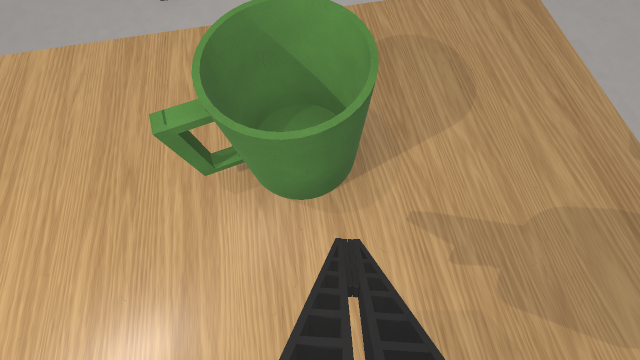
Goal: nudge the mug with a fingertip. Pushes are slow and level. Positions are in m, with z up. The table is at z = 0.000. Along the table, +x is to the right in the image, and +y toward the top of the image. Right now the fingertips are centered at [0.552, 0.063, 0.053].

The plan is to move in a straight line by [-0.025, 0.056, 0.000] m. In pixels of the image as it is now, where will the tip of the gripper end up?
[298, 139]

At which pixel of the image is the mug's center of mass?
[288, 124]

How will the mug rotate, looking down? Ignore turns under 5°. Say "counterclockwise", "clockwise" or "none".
none
